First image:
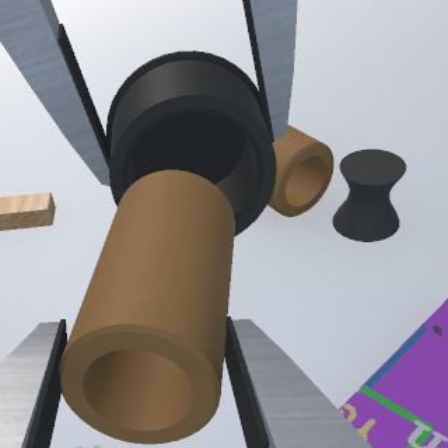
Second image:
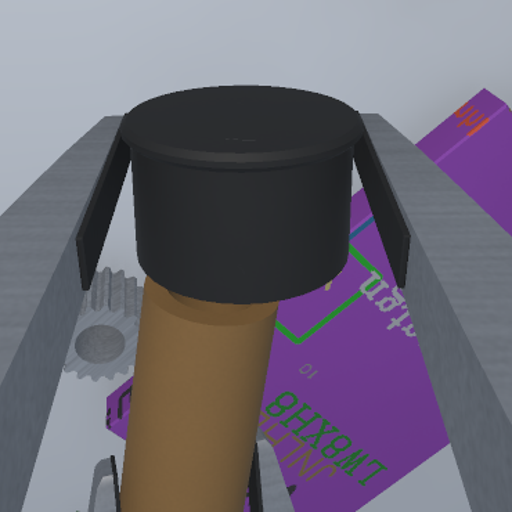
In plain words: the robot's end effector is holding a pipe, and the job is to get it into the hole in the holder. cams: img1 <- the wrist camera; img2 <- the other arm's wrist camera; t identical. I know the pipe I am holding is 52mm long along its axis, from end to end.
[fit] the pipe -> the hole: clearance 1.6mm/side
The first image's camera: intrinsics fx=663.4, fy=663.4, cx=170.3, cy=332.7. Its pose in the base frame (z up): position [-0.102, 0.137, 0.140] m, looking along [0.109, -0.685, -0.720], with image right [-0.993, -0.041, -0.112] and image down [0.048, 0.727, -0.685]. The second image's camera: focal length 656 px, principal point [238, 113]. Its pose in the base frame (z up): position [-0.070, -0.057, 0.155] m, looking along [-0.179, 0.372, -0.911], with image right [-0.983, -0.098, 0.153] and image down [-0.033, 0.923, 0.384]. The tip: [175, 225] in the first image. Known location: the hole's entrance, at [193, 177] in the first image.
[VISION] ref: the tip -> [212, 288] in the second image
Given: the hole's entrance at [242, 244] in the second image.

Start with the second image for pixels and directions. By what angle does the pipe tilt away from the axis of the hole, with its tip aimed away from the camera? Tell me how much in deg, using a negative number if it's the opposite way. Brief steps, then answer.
Tip at [212, 288]
50 mm back along its center line: [181, 503]
If it were straight, that would be at [217, 494]
The difference has a component of 10.7 px toward the camera
At about 4.03 px/mm, that's 10.7 / 4.03 = 2.7 mm
Its tail end leans asin(2.7 / 50) = 3° that way, so its tip points away from the camera
=> 3
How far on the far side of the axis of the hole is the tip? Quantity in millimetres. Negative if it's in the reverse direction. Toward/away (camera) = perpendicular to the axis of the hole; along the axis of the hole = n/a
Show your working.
The second image: tip at [212, 288], hole at [242, 244]
The first image: tip at [175, 225], hole at [193, 177]
Let g be the gap along the axis, d the offset away from the second image's camera, and s the offset to the right in the second image
s ≈ -5.7 mm
In the second image it looks 8.0 mm out along the axis: 0.88 g - 0.47 d - 0.01 s = 8.0
In the first image it looks 9.4 mm out along the axis: 0.46 g + 0.89 d - 0.09 s = 9.4
Solving: g = 11.3 mm, d = 4.2 mm
=> 4.2
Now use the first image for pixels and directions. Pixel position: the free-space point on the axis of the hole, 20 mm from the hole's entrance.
[199, 223]
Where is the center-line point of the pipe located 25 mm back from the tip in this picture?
[160, 292]
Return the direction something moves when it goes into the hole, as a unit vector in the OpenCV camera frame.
[-0.04, -0.64, 0.76]
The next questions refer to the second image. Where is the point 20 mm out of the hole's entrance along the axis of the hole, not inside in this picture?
[243, 340]
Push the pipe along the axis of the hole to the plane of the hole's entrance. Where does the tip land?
[211, 234]
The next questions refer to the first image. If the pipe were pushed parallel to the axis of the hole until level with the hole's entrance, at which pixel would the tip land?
[173, 200]
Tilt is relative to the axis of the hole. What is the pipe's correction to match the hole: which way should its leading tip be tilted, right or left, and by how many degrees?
Left, 9 degrees
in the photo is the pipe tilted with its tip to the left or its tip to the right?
right
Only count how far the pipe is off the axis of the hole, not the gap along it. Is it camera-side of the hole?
No.
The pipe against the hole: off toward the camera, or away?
away
